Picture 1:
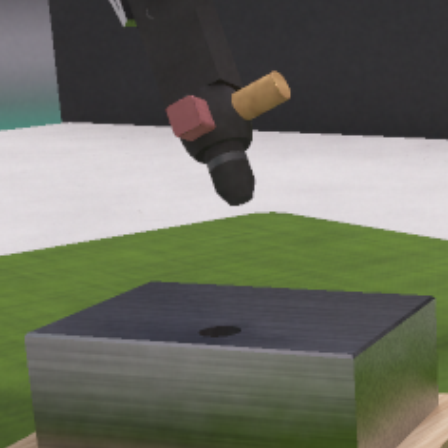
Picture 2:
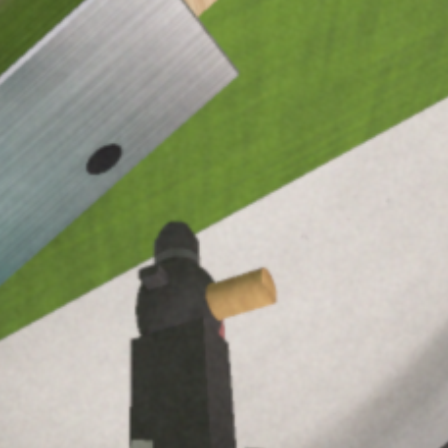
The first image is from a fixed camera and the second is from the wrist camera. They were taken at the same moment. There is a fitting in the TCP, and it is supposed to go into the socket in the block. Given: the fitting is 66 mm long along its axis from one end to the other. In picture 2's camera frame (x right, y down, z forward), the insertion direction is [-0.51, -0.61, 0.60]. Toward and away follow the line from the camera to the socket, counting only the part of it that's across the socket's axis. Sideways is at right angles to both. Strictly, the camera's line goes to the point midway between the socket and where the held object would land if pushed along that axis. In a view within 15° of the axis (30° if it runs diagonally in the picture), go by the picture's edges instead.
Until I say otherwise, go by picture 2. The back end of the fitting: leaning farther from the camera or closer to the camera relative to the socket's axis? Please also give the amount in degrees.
Closer, 14 degrees
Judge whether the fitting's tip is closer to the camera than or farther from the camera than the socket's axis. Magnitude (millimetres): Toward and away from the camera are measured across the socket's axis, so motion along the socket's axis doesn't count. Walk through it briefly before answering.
Picture 2: tip at (176, 228), socket at (104, 159)
Picture 1: tip at (241, 200), socket at (220, 331)
Let g be the gap along the axis, d the offset away from picture 2's camera, and s the offset to the right in picture 2
s ≈ 3.0 mm
In picture 2 it looks 16.5 mm out along the axis: 0.83 g + 0.56 d - 0.01 s = 16.5
In picture 1 it looks 23.3 mm out along the axis: 0.97 g - 0.2 d - 0.15 s = 23.3
Solving: g = 23.4 mm, d = -5.2 mm
So: Closer, 5.2 mm
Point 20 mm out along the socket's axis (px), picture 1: (211, 223)
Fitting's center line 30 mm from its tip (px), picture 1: (189, 53)
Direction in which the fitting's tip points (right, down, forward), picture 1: [0.35, 0.92, -0.15]
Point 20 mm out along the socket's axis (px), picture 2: (160, 236)
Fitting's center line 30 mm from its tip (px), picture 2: (181, 400)
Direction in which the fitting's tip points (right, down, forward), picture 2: [0.00, -0.68, 0.73]
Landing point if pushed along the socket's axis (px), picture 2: (107, 136)
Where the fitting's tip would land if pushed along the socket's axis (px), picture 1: (249, 325)
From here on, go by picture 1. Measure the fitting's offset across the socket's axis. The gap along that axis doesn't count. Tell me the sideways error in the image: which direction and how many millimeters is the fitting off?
Right, 5.5 mm
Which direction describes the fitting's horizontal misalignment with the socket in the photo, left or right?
Right
